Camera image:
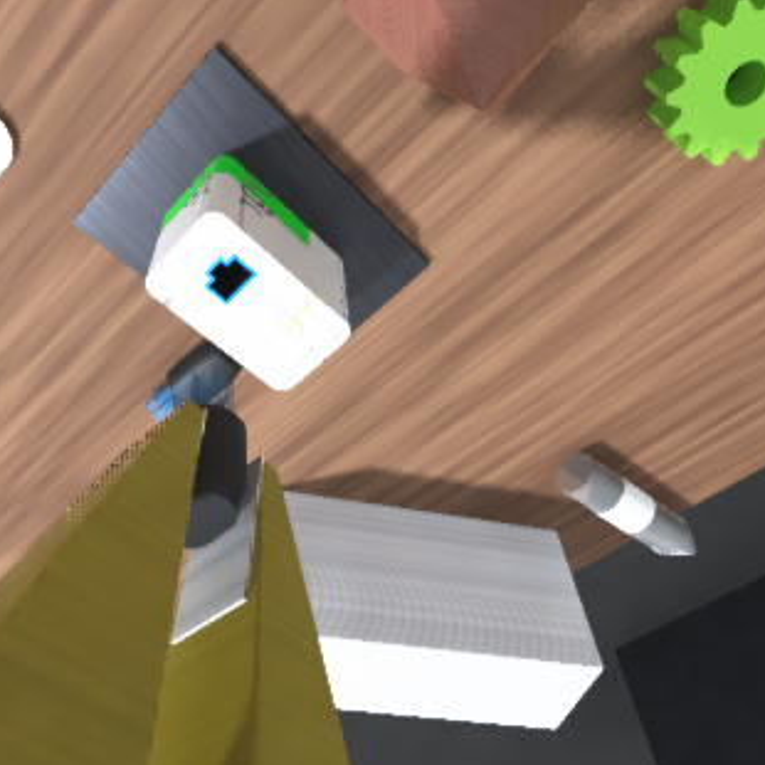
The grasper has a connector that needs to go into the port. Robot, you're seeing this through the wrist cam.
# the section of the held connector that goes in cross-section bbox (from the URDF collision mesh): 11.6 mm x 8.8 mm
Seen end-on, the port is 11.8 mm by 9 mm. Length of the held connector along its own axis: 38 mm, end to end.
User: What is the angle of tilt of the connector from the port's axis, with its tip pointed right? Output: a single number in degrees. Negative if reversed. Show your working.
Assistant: Tip at (203, 392)
30 mm back along its center line: (199, 490)
If it were straight, that would be at (189, 489)
The difference has a component of 10.1 px right
At about 5.66 px/mm, that's 10.1 / 5.66 = 1.8 mm
Its back end leans asin(1.8 / 30) = 3° that way, so its tip points left
Answer: -3
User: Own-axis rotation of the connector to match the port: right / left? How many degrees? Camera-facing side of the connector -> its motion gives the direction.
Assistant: left, 3°
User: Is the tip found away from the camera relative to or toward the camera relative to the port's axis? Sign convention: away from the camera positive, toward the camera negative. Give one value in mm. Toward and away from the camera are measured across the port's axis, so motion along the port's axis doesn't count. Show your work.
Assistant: Tip at (203, 392), port at (230, 280)
Gap along the axis ≈ 67.8 mm
Pushed straight in, it lands at (225, 247)
Its miss has a component of 31.3 px toward the camera
Scale that way ≈ 3.32 px/mm
Offset = 31.3 / 3.32 = 9.4 mm
Answer: -9.4
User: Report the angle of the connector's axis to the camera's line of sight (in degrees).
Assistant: 36°
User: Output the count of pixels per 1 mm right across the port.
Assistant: 3.6
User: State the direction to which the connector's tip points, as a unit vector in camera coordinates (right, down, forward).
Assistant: [-0.10, -0.68, 0.73]
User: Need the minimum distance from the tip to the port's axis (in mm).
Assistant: 9.8 mm
